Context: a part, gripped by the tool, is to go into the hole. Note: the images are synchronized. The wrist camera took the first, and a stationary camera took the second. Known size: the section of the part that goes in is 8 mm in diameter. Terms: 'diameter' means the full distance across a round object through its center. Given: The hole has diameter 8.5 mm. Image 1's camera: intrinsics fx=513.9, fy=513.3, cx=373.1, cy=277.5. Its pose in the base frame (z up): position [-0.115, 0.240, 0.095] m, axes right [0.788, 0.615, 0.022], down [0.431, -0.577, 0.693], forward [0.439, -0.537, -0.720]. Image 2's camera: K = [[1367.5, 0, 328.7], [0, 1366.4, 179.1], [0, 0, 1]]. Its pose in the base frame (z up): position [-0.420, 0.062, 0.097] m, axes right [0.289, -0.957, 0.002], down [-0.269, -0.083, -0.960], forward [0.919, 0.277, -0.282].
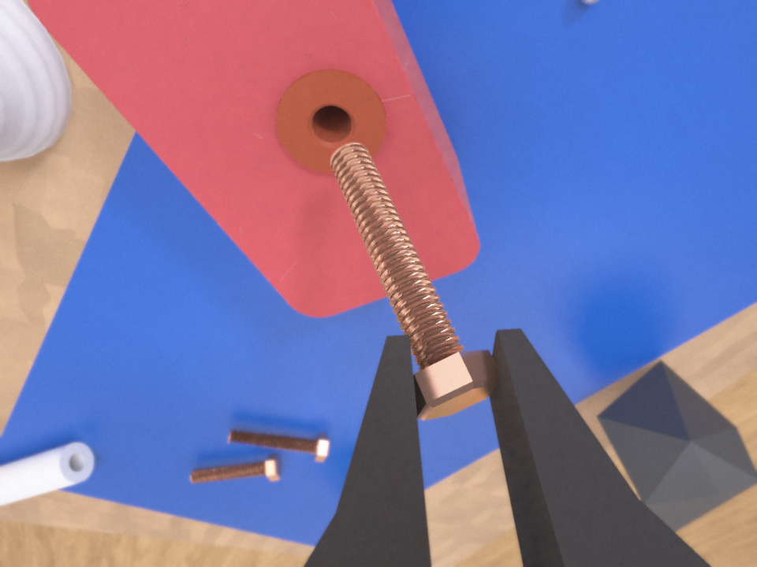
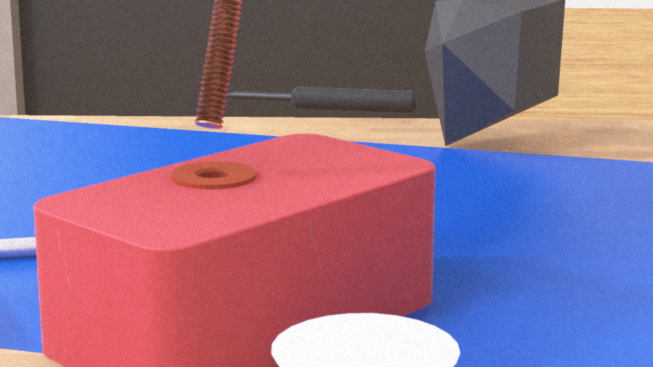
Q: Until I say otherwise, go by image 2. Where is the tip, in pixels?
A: x=208, y=125
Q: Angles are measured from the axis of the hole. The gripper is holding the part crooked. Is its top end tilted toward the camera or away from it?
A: away
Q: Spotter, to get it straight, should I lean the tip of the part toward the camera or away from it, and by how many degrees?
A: Away from the camera, 23.6°
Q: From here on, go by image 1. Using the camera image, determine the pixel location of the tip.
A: x=348, y=156
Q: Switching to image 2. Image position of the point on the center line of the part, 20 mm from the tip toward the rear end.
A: x=219, y=54
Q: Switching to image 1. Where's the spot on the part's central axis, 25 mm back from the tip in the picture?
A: x=395, y=260
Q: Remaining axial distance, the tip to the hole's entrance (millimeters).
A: 12.2 mm
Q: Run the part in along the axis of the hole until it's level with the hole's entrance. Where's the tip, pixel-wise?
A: x=349, y=126
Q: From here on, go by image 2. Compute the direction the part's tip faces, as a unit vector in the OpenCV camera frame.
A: [-0.14, 0.98, -0.14]
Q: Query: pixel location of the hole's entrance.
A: x=213, y=172
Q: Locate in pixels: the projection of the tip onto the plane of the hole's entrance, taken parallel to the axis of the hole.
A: x=209, y=169
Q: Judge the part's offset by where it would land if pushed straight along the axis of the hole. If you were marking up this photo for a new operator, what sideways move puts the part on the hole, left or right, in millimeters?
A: Right, 1.1 mm
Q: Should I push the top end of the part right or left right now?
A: Left
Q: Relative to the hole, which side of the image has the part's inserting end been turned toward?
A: Left
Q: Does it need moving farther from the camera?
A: No.
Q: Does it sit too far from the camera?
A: Yes.
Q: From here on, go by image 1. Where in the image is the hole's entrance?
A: x=331, y=126
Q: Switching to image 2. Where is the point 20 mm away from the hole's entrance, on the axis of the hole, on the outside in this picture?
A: x=211, y=100
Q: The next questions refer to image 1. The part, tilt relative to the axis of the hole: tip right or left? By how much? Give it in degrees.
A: 20.7 degrees left
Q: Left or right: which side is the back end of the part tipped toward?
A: Right
